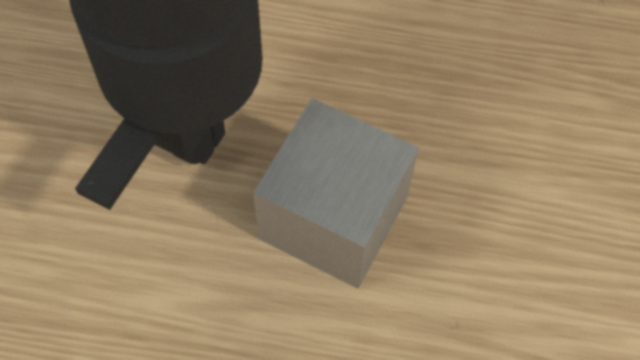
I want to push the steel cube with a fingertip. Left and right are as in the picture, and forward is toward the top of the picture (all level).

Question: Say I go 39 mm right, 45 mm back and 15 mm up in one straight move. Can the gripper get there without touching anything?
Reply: No.
